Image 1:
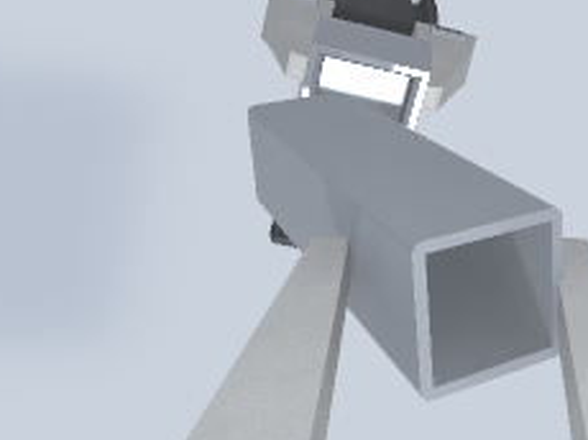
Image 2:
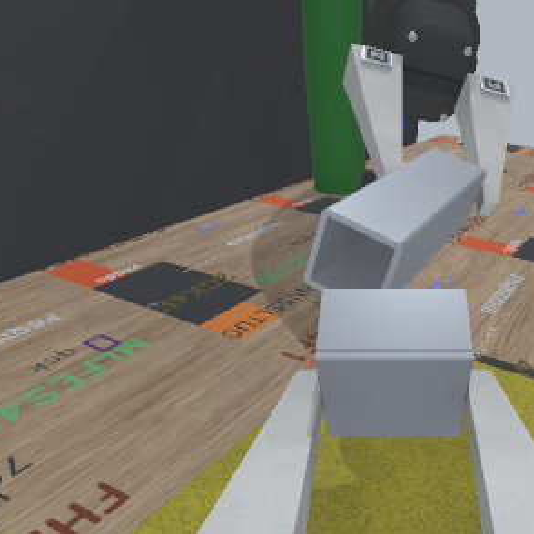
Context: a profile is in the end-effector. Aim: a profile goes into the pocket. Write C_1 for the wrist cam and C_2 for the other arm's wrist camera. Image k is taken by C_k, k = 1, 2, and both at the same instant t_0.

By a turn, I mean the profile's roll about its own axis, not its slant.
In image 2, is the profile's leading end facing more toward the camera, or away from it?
Toward
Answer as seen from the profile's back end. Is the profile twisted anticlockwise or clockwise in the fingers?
Anticlockwise
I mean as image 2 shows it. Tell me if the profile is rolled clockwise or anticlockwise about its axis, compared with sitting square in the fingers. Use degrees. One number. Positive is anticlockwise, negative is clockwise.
-4
